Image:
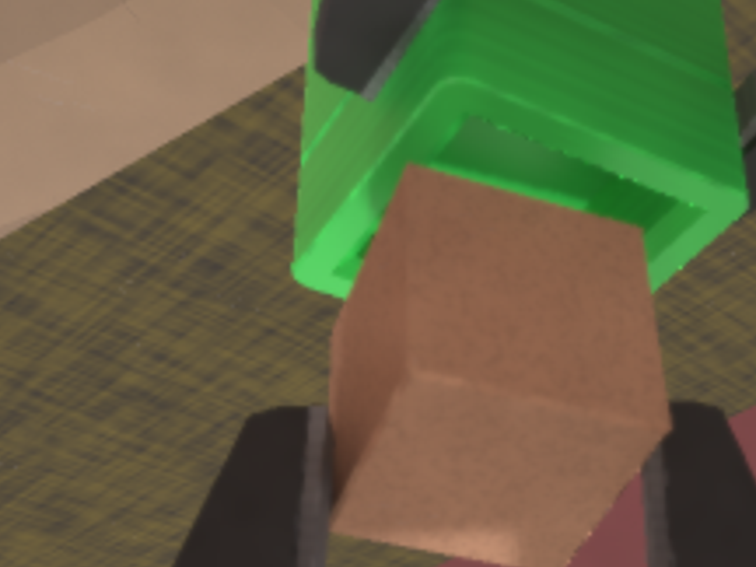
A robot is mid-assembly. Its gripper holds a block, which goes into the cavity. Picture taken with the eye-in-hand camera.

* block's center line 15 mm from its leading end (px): (486, 385)
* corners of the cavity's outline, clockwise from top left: (470, 130), (682, 215), (550, 335), (354, 270)
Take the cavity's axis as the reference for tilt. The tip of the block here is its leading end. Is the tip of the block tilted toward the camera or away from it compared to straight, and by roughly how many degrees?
Away from the camera, 8°
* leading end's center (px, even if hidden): (481, 277)
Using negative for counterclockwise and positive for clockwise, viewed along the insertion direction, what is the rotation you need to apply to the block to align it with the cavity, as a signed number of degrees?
+9°
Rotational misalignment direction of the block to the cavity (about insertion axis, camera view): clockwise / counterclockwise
counterclockwise
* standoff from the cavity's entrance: 0.80 cm
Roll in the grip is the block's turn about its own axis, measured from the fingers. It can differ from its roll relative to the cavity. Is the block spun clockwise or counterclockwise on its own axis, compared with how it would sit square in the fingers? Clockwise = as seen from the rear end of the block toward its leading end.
clockwise
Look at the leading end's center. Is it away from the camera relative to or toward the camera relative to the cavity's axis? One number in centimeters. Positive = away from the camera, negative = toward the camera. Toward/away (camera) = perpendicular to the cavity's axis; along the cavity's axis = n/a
-0.45
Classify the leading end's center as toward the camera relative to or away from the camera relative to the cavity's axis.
toward
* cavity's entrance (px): (514, 243)
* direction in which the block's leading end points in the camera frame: [-0.05, -0.78, 0.63]
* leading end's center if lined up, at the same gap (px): (516, 302)
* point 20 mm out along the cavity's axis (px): (518, 397)
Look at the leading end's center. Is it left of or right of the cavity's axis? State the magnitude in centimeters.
left, 0.36 cm
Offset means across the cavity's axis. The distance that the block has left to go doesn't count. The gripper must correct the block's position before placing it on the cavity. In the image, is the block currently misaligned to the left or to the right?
To the left
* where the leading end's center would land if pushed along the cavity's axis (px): (480, 217)
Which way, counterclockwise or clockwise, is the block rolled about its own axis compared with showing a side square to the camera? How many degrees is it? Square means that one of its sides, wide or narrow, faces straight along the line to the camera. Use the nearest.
clockwise, 23°
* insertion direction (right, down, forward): [-0.02, -0.86, 0.51]
